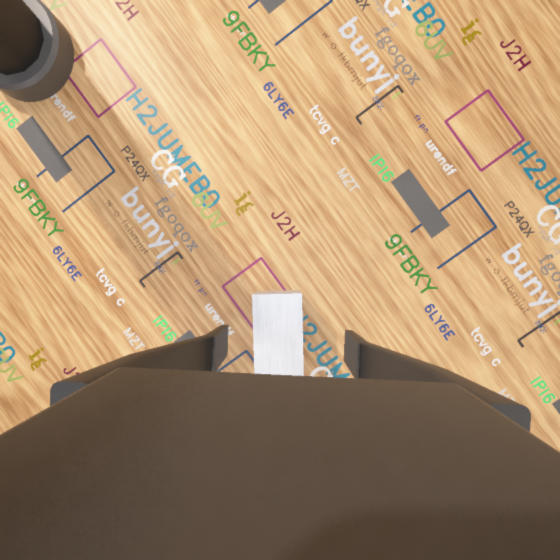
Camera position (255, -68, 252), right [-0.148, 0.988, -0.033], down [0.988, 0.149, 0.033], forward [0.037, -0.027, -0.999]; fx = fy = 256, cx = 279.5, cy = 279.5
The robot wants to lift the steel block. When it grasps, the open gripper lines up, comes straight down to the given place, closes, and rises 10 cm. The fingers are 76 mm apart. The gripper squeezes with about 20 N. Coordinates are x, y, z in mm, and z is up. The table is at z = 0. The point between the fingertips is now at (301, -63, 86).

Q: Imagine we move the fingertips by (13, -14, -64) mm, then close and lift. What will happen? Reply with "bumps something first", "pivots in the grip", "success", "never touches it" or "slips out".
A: success

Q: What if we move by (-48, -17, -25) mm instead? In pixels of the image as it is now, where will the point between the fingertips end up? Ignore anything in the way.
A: (273, 266)

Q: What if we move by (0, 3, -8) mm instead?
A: (290, 340)
